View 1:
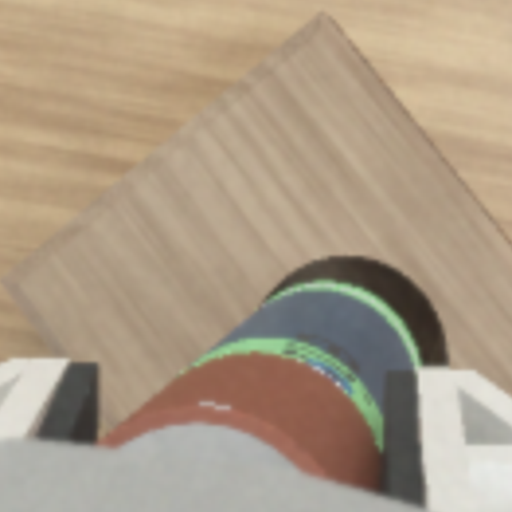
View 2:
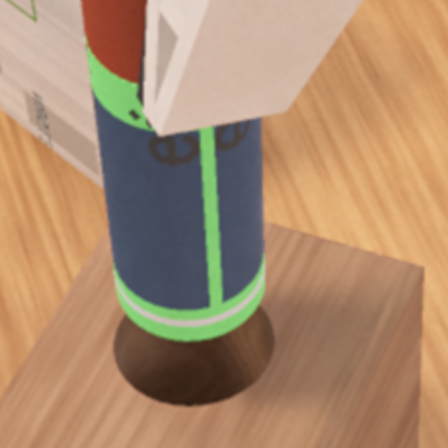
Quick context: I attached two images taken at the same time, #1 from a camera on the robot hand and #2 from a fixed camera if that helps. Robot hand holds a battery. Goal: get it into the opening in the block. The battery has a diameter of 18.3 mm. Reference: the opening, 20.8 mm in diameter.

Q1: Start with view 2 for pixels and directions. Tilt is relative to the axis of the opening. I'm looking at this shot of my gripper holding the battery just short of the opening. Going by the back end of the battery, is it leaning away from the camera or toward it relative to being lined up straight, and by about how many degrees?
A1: Toward the camera, 3°

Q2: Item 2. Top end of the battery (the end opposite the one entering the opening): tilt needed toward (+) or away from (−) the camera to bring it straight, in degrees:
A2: -3°

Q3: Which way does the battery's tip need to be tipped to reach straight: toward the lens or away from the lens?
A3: Toward the lens, by 3°.

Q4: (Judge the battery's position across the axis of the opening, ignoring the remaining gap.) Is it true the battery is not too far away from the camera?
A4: Yes

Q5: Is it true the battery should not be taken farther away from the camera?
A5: No
